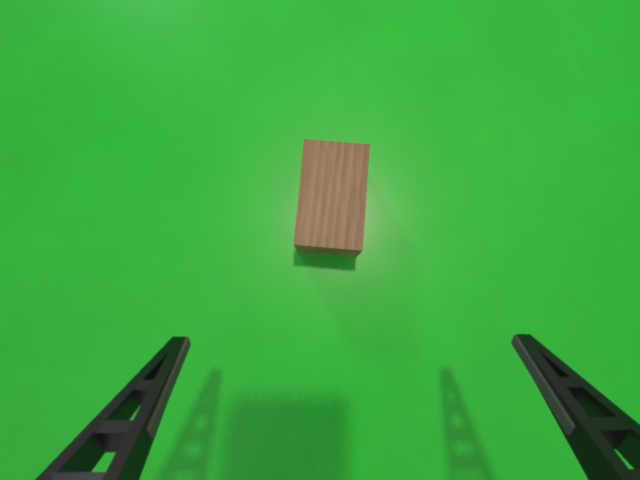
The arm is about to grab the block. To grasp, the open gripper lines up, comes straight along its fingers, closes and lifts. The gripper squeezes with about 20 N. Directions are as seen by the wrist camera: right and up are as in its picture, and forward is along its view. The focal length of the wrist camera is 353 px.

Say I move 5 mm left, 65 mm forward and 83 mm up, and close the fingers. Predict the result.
It's held firmly, and lifts cleanly.

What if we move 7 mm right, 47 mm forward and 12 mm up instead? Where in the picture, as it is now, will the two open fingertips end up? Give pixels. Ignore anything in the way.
(242, 285) and (472, 284)

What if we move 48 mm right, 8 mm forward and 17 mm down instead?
(331, 383) and (635, 381)

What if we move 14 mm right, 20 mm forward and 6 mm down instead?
(243, 340) and (519, 339)
